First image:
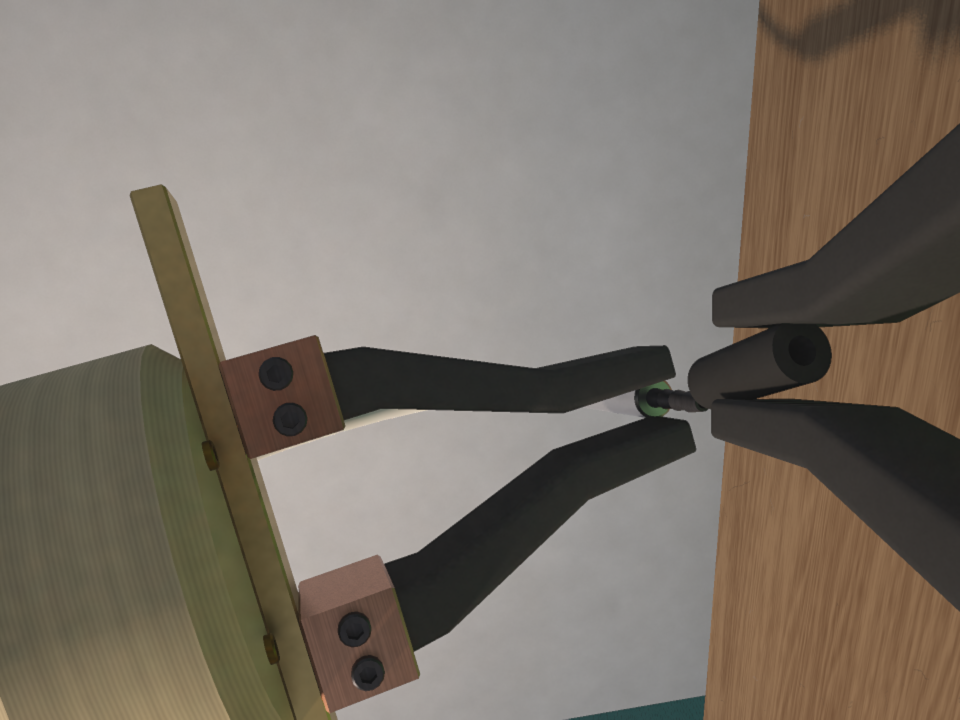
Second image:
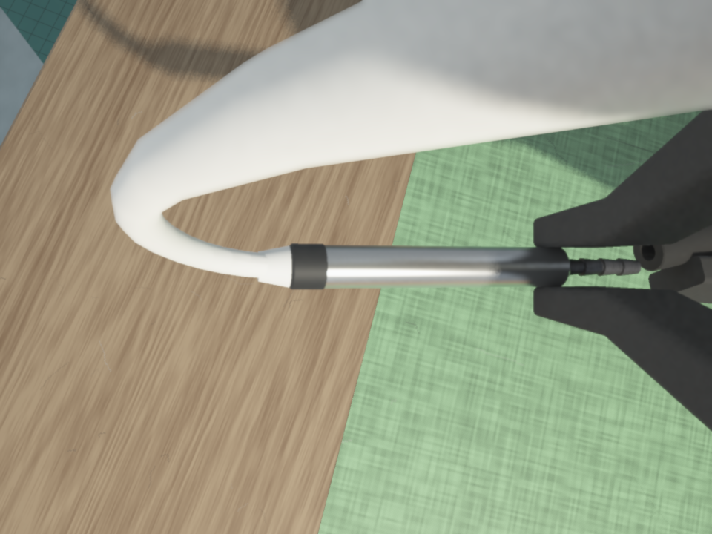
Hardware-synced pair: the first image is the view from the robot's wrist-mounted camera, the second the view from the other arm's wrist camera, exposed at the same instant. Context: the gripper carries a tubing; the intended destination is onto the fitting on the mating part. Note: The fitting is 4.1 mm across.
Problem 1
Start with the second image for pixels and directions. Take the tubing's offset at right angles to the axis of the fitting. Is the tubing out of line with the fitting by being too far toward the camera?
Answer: No

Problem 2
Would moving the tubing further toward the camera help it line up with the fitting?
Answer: Yes

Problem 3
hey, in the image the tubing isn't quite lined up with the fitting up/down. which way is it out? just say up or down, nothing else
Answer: up

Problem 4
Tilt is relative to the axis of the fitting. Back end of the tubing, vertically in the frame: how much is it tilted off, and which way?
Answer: 11°, up

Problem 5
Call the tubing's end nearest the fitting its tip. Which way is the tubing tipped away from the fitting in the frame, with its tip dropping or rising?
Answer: dropping

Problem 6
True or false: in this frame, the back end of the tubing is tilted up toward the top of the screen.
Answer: True

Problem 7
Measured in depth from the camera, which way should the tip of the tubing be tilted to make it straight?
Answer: Away from the camera

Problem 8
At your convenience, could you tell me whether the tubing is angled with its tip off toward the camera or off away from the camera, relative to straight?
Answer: Toward

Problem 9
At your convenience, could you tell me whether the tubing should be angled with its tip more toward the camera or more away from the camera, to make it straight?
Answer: Away
